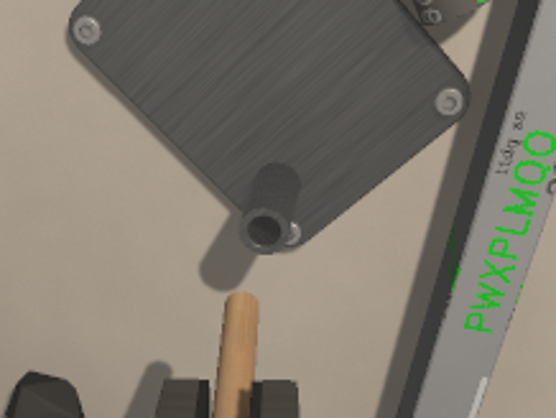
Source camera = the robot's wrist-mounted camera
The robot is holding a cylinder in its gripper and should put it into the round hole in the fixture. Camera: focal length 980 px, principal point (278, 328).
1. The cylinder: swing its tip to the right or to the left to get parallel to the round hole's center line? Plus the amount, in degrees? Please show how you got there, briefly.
Tip at (242, 303)
30 mm back along its center line: (233, 400)
If it were straight, that would be at (217, 392)
The difference has a component of 17.7 px to the right
At about 5.93 px/mm, that's 17.7 / 5.93 = 3.0 mm
Its tail end leans asin(3.0 / 30) = 6° that way, so its tip points to the left
=> 6° right
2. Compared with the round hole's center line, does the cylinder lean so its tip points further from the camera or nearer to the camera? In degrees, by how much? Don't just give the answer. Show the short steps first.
If it were straight, the cylinder would be seen about 31° from end-on
It's seen about 33° from end-on
Its tail end leans 33 - 31 = 2° further from the camera, so its tip points nearer to the camera
=> 2° nearer
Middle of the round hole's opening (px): (264, 231)
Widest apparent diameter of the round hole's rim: 33 px
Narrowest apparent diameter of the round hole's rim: 30 px
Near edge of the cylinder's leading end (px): (245, 293)
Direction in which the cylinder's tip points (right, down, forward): [0.02, -0.57, 0.82]
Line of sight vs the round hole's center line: 27°
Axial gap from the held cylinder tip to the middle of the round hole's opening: 33.6 mm
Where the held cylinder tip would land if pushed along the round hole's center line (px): (262, 229)
